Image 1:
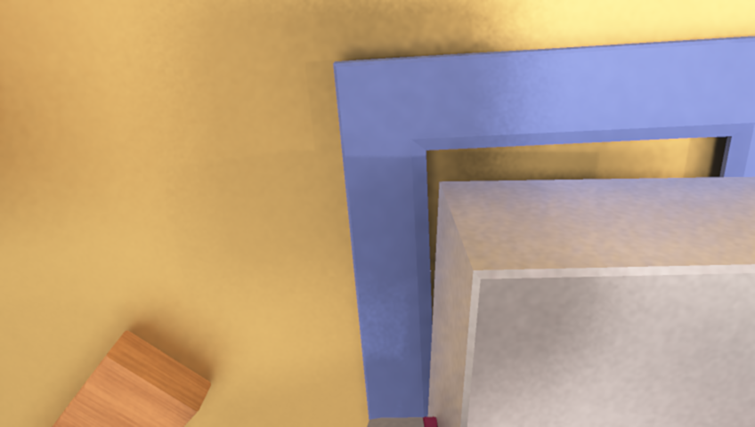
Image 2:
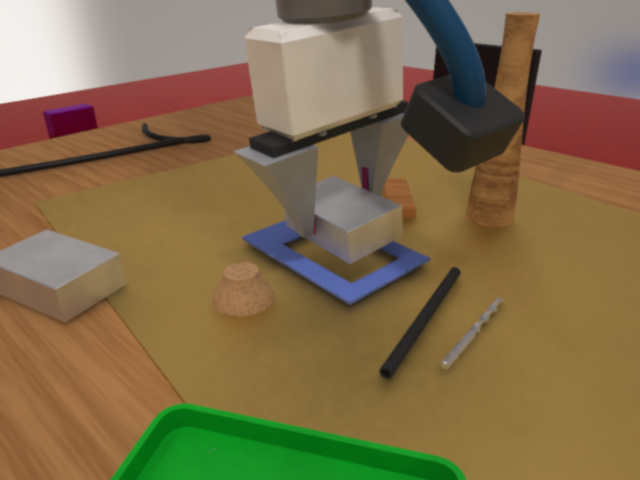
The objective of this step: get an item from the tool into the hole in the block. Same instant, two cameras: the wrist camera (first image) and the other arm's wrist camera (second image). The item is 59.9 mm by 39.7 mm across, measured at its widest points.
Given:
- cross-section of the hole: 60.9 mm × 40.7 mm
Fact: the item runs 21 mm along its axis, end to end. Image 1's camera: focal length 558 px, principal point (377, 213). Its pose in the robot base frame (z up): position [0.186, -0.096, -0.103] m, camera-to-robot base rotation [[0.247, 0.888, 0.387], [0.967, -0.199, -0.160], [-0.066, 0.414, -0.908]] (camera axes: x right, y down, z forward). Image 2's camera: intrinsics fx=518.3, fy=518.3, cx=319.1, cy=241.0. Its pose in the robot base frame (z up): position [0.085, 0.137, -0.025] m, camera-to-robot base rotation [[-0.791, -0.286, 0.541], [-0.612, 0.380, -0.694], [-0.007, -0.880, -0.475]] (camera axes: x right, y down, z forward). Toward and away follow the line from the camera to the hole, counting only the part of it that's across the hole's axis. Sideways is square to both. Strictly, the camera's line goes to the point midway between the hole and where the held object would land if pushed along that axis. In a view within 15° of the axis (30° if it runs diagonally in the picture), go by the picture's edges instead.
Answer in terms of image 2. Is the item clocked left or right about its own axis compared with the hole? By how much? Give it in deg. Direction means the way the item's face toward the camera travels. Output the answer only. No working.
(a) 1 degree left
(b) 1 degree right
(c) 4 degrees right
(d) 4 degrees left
d
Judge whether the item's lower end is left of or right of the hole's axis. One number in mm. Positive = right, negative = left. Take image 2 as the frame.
1.4
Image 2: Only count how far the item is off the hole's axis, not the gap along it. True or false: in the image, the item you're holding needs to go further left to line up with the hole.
True
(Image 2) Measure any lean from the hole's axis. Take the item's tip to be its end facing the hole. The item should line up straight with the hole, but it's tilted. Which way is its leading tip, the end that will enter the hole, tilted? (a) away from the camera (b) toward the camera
a
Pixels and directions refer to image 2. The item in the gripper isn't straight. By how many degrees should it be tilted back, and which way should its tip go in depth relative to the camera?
4°, tip toward the camera
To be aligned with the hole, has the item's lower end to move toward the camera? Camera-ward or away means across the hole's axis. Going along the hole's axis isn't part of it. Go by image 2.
Yes
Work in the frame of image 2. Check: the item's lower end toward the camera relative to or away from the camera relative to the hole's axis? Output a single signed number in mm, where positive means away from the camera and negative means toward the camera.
0.6
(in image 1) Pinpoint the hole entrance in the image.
(562, 331)
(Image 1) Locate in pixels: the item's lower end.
(572, 379)
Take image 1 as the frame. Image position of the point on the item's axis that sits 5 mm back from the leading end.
(585, 406)
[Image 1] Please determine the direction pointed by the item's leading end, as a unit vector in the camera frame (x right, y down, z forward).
[-0.04, -0.42, 0.91]
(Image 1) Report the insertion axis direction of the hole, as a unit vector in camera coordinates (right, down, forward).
[0.07, -0.41, 0.91]
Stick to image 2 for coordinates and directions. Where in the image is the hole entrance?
(339, 249)
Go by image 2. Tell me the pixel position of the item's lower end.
(342, 231)
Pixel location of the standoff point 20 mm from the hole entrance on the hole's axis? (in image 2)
(340, 219)
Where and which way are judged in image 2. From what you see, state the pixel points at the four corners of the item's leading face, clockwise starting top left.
(287, 226), (335, 204), (401, 236), (350, 264)
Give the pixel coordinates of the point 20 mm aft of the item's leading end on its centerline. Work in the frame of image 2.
(339, 201)
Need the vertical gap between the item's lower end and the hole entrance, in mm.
11.7 mm
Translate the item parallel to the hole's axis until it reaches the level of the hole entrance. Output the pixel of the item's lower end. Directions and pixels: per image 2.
(342, 248)
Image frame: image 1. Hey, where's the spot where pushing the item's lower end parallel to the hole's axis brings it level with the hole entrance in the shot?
(553, 328)
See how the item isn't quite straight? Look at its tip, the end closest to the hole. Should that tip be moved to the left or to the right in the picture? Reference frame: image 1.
Right
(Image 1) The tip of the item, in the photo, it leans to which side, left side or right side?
left
